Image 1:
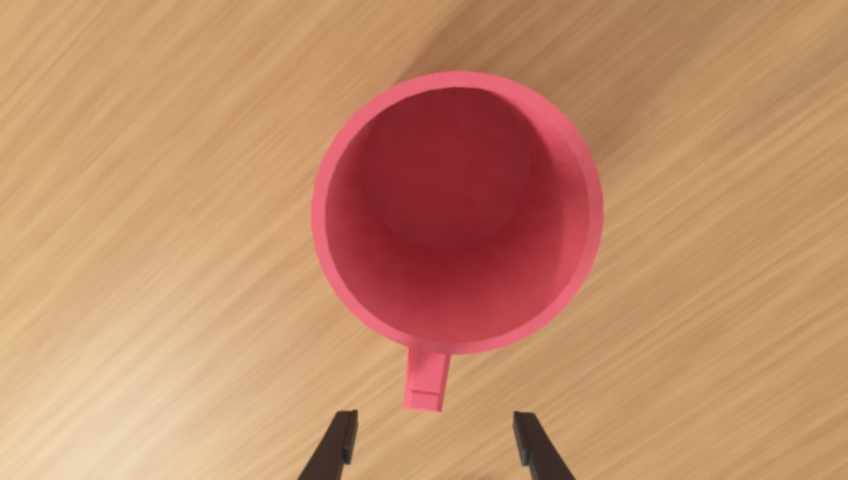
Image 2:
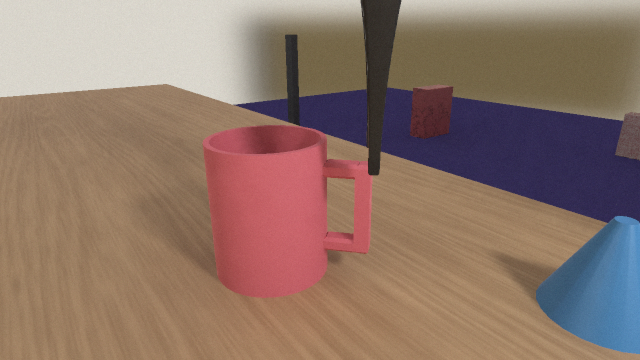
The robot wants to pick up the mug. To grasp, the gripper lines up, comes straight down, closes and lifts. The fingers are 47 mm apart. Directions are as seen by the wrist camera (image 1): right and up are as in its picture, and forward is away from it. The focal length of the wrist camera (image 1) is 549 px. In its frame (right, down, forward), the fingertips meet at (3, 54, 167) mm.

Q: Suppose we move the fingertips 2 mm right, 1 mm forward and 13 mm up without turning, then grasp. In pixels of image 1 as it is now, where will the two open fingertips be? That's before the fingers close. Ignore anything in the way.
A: (366, 375) and (520, 376)

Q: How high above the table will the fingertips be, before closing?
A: 73 mm

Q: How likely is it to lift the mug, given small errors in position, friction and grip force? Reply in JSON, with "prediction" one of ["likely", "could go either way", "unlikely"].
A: {"prediction": "could go either way"}

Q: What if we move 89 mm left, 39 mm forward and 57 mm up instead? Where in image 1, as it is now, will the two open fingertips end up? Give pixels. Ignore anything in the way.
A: (134, 232) and (259, 233)

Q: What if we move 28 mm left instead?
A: (267, 417) and (422, 418)

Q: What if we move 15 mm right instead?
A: (406, 417) and (561, 418)

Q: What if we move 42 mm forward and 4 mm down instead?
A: (371, 392) and (494, 393)

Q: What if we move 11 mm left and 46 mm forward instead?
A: (342, 378) and (463, 379)

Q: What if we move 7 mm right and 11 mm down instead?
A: (381, 452) and (536, 453)

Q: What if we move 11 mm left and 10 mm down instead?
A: (321, 448) and (475, 449)

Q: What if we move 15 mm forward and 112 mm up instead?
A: (363, 66) and (505, 66)
